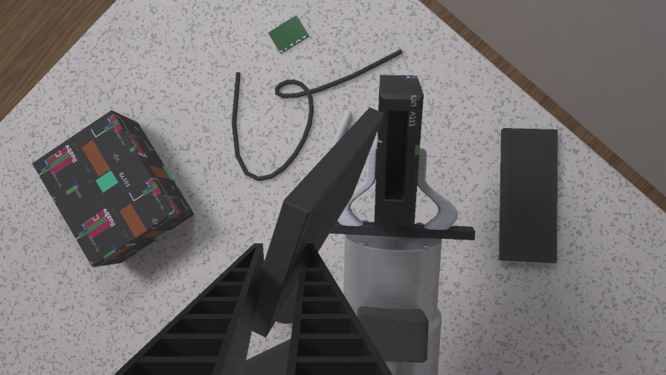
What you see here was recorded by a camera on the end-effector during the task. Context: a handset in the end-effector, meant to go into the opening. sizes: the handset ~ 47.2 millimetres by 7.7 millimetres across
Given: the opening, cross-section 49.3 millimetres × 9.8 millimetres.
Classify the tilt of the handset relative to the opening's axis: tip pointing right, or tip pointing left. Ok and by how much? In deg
10 degrees right
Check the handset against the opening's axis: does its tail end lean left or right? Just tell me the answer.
Left
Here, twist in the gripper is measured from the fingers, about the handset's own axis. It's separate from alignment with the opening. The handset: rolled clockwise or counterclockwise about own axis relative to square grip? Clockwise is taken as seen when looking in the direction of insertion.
Clockwise
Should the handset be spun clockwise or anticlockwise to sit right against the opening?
anticlockwise
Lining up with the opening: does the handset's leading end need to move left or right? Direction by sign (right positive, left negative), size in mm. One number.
18
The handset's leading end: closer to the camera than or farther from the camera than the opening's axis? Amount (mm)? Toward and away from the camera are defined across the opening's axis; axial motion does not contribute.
7 mm closer
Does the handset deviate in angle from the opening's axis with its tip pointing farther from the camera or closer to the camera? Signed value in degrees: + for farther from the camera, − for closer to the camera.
1
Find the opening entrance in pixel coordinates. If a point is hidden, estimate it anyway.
(396, 157)
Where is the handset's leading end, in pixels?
(360, 153)
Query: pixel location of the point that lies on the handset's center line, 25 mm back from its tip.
(349, 169)
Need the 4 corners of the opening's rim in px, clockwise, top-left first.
(388, 111), (408, 112), (402, 200), (384, 199)
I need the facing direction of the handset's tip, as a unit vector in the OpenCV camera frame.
[0.27, -0.36, 0.89]
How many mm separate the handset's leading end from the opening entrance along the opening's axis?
14 mm
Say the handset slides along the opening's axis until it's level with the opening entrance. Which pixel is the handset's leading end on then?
(362, 144)
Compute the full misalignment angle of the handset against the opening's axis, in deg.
10
